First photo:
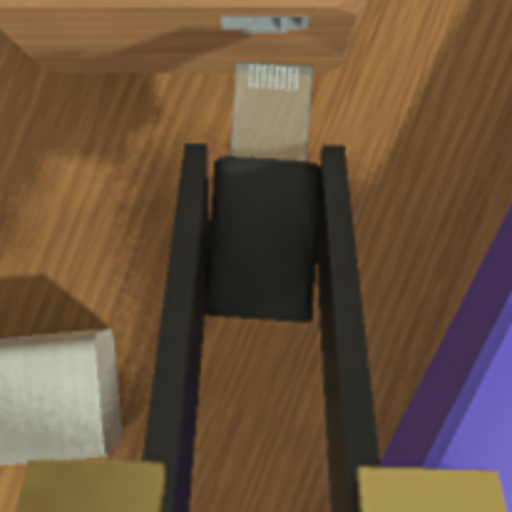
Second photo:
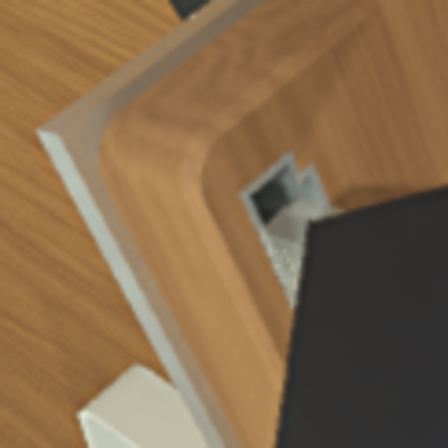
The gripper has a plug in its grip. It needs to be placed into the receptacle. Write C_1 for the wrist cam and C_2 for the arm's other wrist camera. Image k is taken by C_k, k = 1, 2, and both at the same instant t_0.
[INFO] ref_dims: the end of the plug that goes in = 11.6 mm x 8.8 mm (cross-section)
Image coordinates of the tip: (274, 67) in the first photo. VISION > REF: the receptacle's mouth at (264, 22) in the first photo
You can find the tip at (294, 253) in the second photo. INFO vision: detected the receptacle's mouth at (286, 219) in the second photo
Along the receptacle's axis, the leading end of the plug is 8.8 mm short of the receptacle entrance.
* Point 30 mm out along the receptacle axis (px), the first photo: (262, 206)
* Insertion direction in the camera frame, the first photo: [0.01, -1.00, 0.05]
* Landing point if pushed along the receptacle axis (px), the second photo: (245, 240)
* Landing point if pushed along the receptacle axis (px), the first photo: (274, 12)
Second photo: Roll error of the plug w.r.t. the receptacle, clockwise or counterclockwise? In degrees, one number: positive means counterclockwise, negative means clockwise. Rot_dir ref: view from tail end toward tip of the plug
0
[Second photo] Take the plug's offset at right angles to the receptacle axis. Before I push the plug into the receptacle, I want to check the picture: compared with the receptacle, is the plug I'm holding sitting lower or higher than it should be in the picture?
lower
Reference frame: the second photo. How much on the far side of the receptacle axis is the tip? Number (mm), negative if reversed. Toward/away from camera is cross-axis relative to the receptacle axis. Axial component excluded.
-5.6
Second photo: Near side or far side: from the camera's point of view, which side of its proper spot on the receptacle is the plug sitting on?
Near side
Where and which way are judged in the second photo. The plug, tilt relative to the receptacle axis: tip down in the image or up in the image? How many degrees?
3° up
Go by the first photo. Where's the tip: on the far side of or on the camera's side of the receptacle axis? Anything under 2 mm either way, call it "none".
Camera's side
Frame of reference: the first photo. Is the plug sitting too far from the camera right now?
No
